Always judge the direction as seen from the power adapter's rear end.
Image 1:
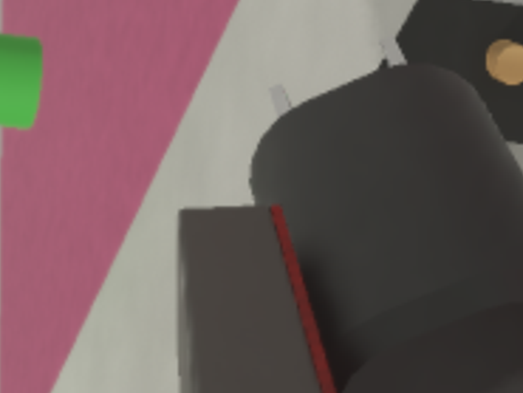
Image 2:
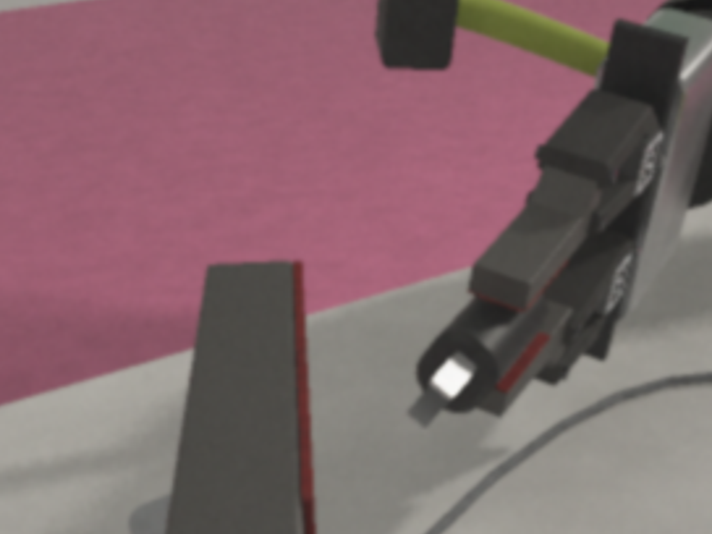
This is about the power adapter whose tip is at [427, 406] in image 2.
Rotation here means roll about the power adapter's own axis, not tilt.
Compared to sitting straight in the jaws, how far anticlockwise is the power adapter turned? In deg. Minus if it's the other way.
24
